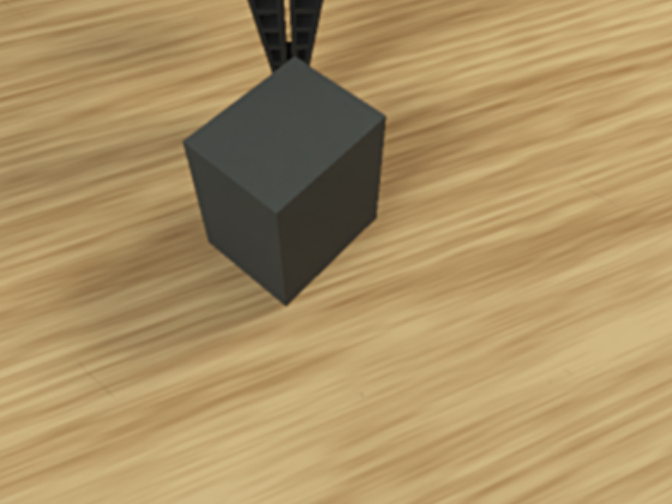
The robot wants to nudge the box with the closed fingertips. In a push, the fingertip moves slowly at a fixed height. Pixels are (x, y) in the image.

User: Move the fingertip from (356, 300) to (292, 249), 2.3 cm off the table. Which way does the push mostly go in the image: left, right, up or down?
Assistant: left

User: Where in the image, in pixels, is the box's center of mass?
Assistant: (290, 183)

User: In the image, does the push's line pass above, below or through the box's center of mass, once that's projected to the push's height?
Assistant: Below it

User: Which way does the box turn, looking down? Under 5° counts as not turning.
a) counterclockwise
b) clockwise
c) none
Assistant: b
